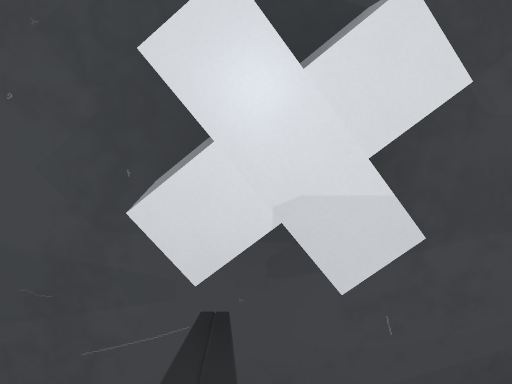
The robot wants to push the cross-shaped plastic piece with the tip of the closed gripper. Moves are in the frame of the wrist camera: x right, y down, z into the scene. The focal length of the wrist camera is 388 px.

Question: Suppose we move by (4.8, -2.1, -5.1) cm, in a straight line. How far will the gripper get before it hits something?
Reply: All the way

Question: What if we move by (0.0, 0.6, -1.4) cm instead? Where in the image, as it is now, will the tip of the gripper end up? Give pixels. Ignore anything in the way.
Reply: (209, 365)
